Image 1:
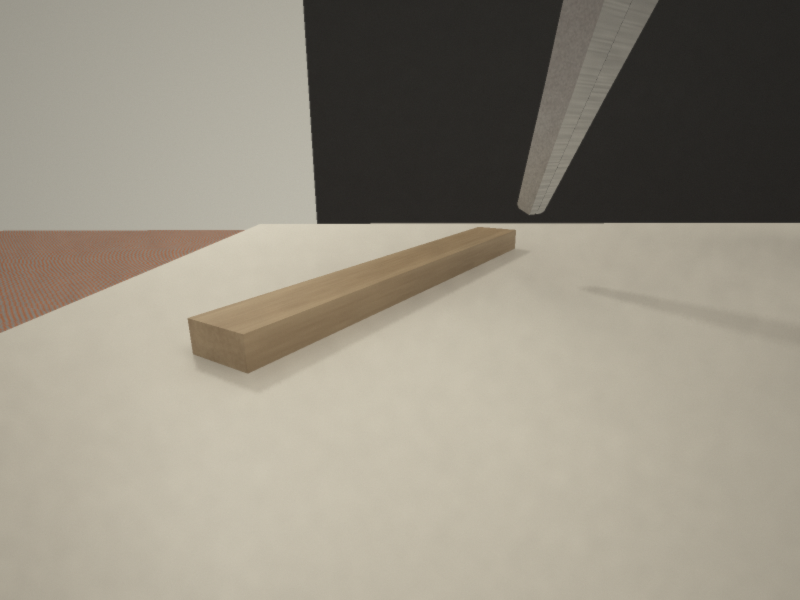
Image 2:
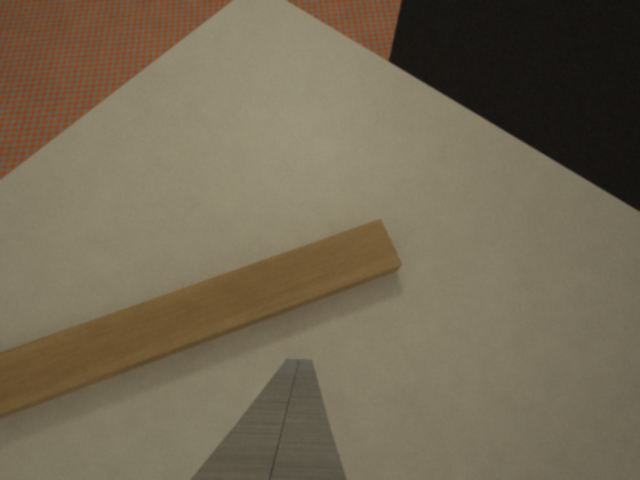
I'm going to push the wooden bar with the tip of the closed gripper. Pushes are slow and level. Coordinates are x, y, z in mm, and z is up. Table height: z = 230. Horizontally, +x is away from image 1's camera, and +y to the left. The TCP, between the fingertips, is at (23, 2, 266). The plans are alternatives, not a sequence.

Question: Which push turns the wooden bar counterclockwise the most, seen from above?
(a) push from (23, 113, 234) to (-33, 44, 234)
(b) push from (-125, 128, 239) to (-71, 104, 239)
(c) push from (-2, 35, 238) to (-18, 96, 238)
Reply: (a)
